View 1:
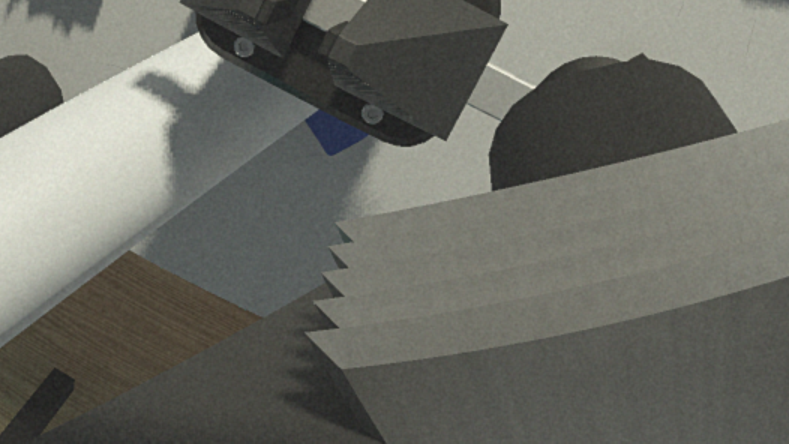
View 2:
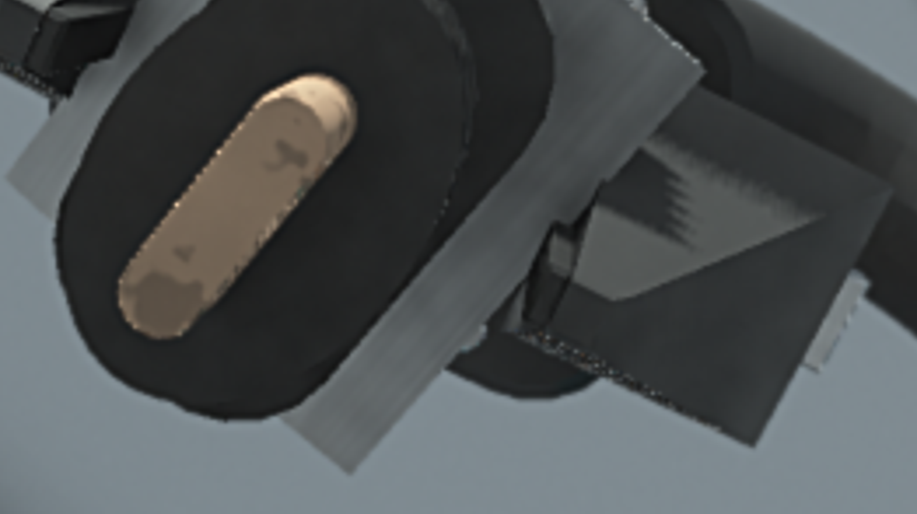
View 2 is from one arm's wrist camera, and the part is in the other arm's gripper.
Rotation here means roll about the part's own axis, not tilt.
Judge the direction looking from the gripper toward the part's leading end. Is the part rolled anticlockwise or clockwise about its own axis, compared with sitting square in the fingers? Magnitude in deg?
14° anticlockwise
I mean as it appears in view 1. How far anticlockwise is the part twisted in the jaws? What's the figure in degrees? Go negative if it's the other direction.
+14
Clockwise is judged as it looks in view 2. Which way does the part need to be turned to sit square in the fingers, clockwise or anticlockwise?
anticlockwise
